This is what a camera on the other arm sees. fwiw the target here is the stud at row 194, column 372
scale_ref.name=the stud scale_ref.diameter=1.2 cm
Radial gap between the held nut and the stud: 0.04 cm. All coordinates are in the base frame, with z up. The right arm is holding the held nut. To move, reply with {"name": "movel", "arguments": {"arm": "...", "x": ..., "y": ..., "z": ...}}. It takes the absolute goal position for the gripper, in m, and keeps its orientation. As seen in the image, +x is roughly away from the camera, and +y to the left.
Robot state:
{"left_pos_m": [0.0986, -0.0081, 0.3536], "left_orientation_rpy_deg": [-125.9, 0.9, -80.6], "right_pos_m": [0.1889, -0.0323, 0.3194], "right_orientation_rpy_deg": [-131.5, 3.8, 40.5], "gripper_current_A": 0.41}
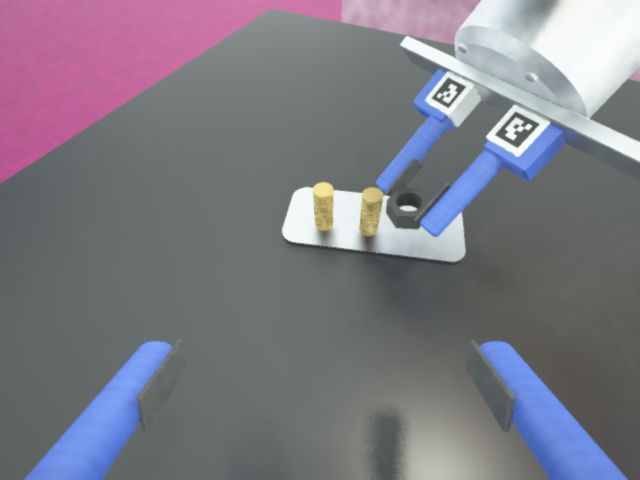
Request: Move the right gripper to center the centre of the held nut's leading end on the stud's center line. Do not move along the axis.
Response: {"name": "movel", "arguments": {"arm": "right", "x": 0.2022, "y": -0.0133, "z": 0.3194}}
